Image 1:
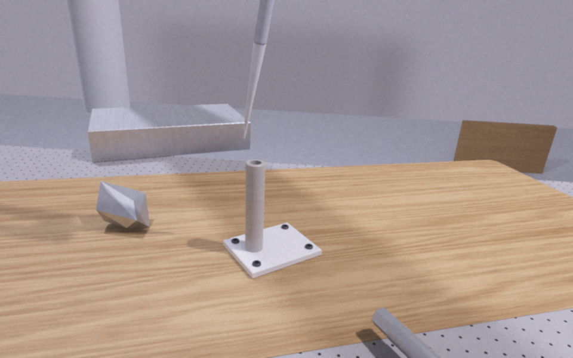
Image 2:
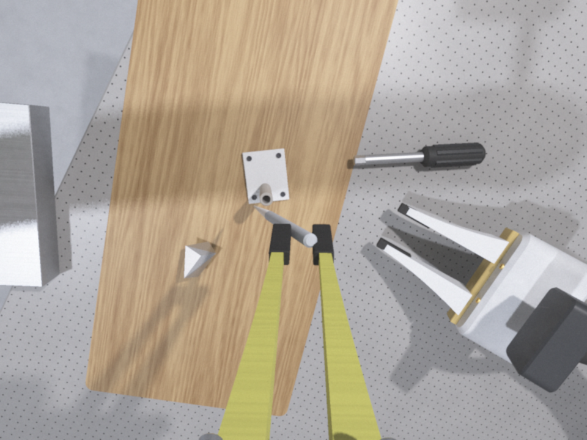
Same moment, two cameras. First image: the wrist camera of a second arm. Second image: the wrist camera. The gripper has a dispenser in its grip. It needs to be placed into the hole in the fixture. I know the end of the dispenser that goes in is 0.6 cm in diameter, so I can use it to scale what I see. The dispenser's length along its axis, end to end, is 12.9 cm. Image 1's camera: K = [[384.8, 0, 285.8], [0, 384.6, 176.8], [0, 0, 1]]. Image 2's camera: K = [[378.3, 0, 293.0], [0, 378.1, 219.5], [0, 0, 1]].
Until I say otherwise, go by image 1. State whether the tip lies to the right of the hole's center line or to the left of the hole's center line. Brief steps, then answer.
Tip at [243, 138], hole at [255, 162]
Gap along the axis ≈ 11.1 mm
Pushed straight in, it lands at [243, 157]
Its miss has a component of 12.1 px left
Scale that way ≈ 1.85 px/mm
Offset = 12.1 / 1.85 = 6.5 mm
=> left
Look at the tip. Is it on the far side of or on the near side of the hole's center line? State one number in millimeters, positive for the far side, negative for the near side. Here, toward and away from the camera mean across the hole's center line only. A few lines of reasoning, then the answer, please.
Tip at [243, 138], hole at [255, 162]
Gap along the axis ≈ 11.1 mm
Pushed straight in, it lands at [243, 157]
Its miss has a component of 4.7 px to the far side
Scale that way ≈ 0.63 px/mm
Offset = 4.7 / 0.63 = 7.5 mm
=> 7.5
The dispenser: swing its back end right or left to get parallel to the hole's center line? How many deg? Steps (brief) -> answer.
Tip at [243, 138]
50 mm back along its center line: [259, 44]
If it were straight, that would be at [244, 40]
The difference has a component of 15.4 px right
At about 2.08 px/mm, that's 15.4 / 2.08 = 7.4 mm
Its back end leans asin(7.4 / 50) = 9° that way, so its tip points left
=> 9° left
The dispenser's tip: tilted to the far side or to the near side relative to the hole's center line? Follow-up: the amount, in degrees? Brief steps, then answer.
If it were straight, the dispenser would be seen about 73° from end-on
It's seen about 64° from end-on
Its back end leans 73 - 64 = 9° to the near side, so its tip points to the far side
=> 9° to the far side
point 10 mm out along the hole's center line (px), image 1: [255, 144]
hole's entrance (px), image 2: [266, 199]
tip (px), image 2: [254, 206]
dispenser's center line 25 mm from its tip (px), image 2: [260, 210]
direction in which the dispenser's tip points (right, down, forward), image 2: [-0.28, -0.15, 0.95]
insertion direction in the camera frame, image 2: [-0.09, -0.23, 0.97]
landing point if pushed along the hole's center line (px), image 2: [254, 203]
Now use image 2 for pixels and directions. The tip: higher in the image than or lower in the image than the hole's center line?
lower
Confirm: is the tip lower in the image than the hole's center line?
yes
